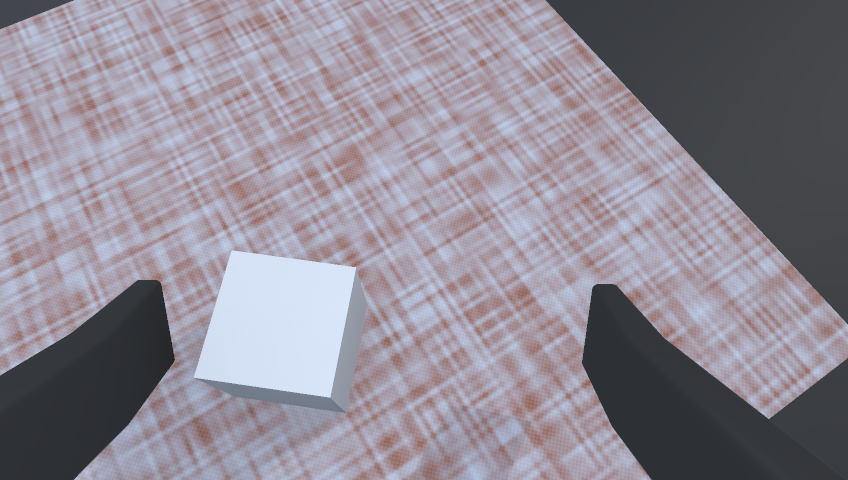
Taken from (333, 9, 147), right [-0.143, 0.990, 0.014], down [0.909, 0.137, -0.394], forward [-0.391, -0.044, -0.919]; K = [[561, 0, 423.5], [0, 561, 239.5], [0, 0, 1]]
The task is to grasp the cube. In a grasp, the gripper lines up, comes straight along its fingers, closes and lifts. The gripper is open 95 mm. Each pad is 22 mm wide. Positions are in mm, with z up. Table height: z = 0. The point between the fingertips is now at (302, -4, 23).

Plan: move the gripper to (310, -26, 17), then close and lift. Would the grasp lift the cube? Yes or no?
Yes

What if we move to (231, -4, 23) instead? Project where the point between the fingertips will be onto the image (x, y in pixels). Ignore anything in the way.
(423, 78)
